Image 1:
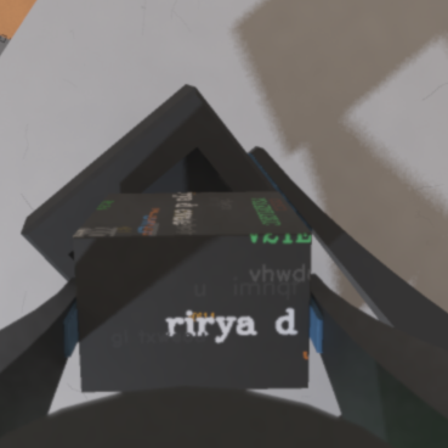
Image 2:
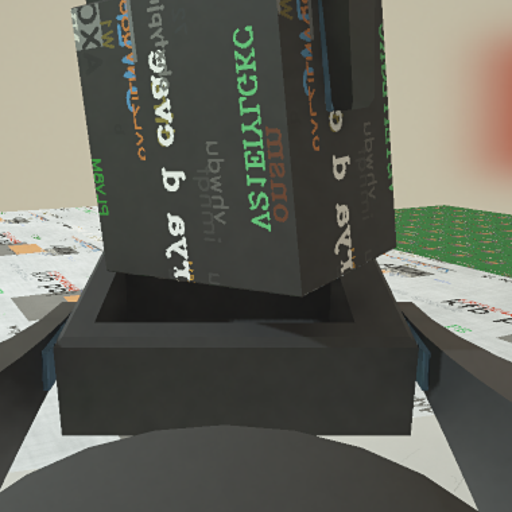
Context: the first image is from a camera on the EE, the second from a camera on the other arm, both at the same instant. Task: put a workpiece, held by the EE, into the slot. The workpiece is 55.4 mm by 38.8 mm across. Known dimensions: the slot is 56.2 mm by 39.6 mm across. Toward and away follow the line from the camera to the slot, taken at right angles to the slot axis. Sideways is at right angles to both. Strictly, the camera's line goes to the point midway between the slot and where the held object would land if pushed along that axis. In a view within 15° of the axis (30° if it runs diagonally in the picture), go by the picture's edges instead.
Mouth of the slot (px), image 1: (169, 243)
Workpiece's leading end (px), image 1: (194, 250)
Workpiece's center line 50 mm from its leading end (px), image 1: (194, 300)
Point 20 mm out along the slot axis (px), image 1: (177, 261)
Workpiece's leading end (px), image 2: (249, 260)
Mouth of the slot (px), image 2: (226, 284)
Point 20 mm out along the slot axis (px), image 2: (225, 206)
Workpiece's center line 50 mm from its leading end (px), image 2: (227, 39)
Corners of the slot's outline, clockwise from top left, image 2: (124, 253), (332, 253), (355, 322), (94, 322)
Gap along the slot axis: 8.4 mm
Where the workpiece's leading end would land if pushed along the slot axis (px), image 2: (249, 293)
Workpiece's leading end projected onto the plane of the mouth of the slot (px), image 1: (190, 242)

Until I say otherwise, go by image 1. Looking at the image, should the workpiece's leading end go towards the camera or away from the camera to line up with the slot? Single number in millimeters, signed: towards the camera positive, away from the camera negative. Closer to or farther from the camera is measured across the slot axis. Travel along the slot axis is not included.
3.3

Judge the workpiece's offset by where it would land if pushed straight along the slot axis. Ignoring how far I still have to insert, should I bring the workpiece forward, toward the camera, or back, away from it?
I should bring it forward.

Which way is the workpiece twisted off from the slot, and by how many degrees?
Clockwise, 38.2°

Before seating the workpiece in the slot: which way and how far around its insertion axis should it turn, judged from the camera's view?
counterclockwise 38.2°

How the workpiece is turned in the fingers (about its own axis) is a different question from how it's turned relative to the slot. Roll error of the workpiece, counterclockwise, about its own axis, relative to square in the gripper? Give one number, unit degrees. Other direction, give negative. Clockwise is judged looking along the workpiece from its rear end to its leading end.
0.0

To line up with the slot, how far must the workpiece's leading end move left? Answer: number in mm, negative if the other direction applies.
6.5

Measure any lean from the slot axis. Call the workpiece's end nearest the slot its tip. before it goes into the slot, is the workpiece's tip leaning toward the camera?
no

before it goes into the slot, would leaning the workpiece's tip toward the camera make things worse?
no

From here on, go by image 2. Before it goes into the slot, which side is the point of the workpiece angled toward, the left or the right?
It's angled toward the right.

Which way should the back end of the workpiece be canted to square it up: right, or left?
It should be canted right.

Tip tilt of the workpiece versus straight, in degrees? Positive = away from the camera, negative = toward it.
-8.5°

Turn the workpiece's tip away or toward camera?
away
